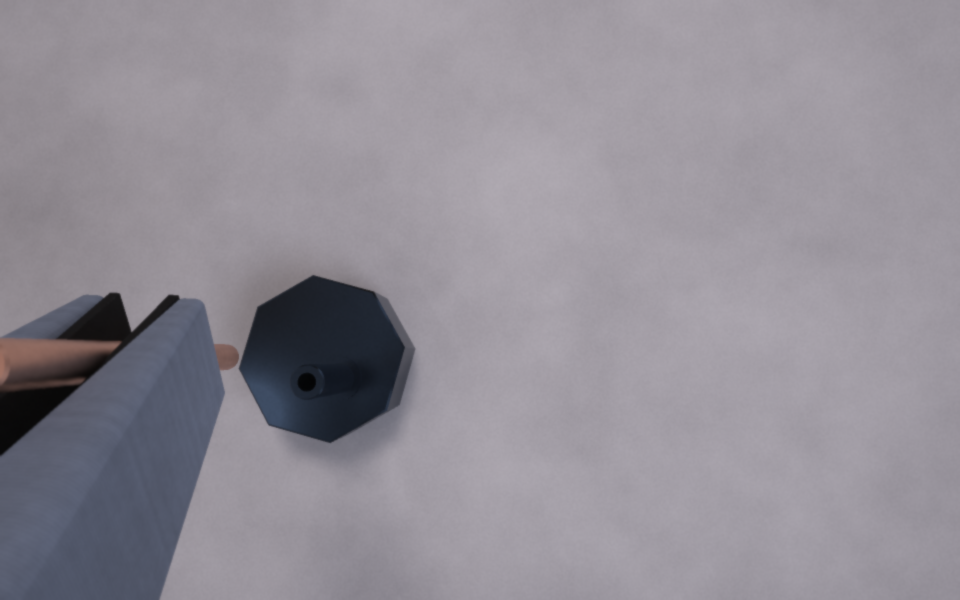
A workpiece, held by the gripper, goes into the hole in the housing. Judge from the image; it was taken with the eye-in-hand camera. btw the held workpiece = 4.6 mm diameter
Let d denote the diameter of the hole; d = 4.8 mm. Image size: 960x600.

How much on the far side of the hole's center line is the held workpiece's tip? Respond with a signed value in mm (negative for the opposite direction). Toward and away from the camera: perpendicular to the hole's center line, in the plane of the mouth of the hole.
-0.4

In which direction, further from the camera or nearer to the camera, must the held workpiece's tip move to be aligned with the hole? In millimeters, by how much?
0.4 mm further

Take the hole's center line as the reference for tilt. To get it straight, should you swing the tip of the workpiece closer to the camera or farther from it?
closer

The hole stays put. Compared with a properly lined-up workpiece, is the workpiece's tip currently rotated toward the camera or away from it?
The tip is rotated 7° away from the camera.

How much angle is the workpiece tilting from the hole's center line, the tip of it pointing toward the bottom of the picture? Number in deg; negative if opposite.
-1
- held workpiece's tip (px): [226, 357]
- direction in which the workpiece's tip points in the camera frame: [-0.08, 0.08, 0.99]
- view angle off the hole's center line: 17°
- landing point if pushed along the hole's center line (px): [307, 358]
